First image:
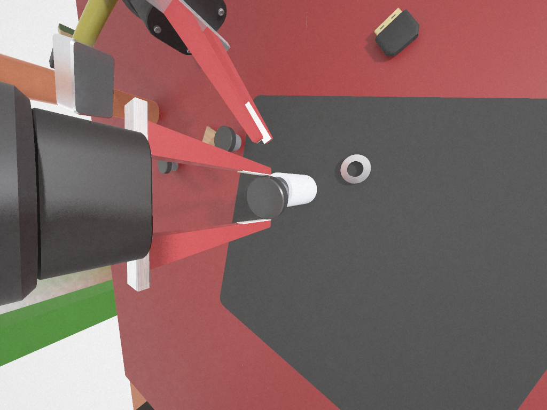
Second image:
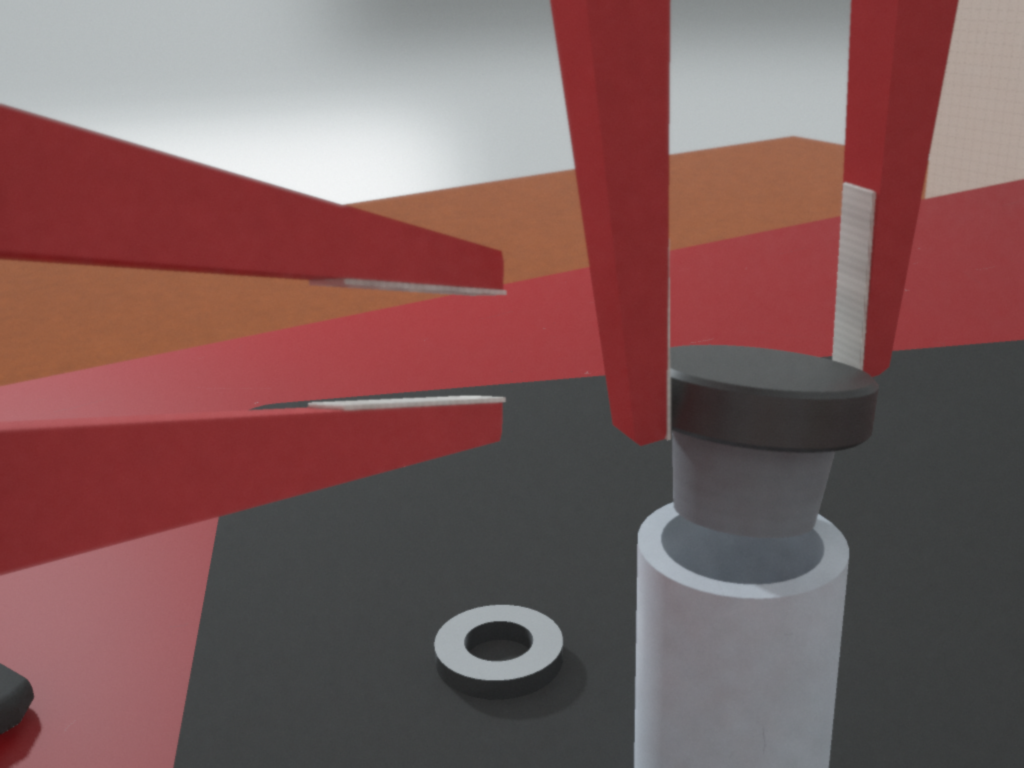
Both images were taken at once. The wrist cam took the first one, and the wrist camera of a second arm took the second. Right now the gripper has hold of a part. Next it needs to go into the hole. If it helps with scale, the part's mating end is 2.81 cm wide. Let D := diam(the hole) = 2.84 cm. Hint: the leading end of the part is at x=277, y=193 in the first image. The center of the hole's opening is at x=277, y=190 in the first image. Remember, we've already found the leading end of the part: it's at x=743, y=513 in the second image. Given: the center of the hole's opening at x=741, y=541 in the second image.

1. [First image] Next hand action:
Swing the part's tail end 9 degrees toward the top of the picture and 6 degrees to the far side, pivoting on its leading end. Move the part 2.6 mm toward the top of the picture and 3.2 mm to the far side. Then guide it straight in.

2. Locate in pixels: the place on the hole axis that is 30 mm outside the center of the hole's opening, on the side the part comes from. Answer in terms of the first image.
x=258, y=191

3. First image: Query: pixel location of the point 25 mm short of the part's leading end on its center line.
x=264, y=198

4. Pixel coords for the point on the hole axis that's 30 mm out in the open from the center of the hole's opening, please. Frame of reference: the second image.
x=750, y=384

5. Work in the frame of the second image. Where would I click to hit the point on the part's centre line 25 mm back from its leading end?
x=760, y=376

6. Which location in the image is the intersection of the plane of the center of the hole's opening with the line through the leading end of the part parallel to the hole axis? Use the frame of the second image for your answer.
x=742, y=530

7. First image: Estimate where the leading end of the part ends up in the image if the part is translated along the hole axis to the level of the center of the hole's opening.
x=279, y=193
